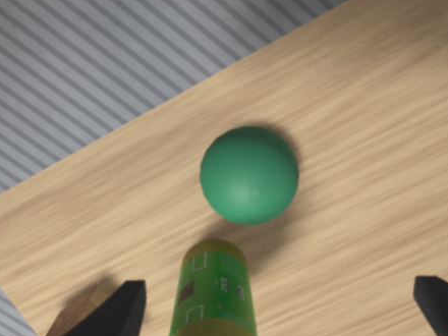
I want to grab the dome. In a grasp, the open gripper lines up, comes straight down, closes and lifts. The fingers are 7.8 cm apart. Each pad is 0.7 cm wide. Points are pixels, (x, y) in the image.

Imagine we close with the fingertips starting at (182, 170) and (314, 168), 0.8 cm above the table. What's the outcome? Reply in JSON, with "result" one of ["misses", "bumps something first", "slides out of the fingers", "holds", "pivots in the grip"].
{"result": "holds"}
